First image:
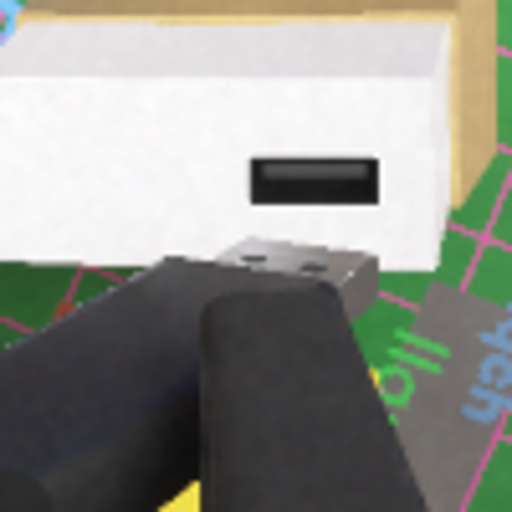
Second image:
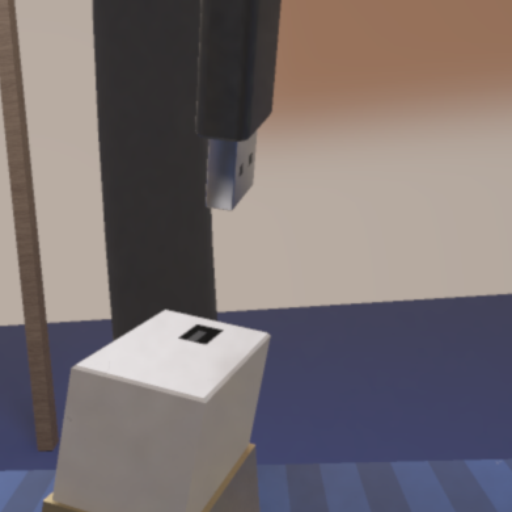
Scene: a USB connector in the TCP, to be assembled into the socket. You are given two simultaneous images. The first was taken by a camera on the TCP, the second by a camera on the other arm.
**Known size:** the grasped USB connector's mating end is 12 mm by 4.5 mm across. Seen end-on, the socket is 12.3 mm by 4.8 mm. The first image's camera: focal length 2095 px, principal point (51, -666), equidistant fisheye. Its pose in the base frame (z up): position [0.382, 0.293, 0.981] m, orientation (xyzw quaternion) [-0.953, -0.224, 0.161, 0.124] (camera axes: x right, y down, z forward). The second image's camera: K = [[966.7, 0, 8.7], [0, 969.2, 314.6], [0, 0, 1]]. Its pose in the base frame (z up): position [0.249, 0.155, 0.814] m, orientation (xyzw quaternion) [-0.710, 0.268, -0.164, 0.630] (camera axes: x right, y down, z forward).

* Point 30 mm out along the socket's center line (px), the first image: (264, 300)
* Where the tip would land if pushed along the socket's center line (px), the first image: (344, 180)
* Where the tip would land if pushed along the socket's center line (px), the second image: (205, 330)

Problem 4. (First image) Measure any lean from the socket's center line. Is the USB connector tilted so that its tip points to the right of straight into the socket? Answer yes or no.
yes

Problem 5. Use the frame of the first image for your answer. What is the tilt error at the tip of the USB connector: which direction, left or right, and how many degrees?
Right, 17°
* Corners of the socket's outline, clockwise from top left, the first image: (247, 157), (378, 157), (379, 205), (248, 204)

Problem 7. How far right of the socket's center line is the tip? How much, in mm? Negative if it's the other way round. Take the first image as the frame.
3
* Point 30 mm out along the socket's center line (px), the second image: (234, 152)
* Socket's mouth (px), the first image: (313, 181)
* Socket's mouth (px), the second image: (201, 334)

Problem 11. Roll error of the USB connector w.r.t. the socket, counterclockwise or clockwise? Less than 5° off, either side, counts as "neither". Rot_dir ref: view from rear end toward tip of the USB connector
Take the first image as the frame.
neither

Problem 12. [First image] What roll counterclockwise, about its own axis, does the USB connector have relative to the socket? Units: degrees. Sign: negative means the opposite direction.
-2

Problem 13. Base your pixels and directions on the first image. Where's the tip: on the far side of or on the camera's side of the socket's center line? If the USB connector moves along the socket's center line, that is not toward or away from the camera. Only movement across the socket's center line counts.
Camera's side
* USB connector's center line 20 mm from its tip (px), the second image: (237, 73)
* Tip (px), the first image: (312, 268)
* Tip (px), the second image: (229, 196)
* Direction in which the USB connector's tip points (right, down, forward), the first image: [0.52, 0.09, 0.85]
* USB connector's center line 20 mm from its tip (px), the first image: (200, 346)
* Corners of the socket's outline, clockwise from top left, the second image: (177, 338), (197, 323), (224, 330), (206, 345)
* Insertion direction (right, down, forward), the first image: [0.25, 0.06, 0.97]

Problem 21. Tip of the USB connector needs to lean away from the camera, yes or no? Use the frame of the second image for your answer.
No

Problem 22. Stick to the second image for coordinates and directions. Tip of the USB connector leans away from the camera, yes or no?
Yes
